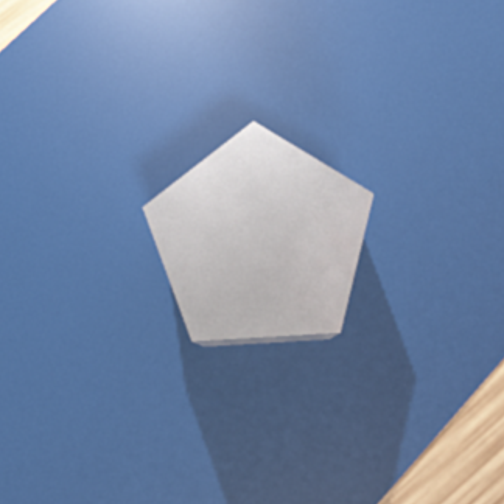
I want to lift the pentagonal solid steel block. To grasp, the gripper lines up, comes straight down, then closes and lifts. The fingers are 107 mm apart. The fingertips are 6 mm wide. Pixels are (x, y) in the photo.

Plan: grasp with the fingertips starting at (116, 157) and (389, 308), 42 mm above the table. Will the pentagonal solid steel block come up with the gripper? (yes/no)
no
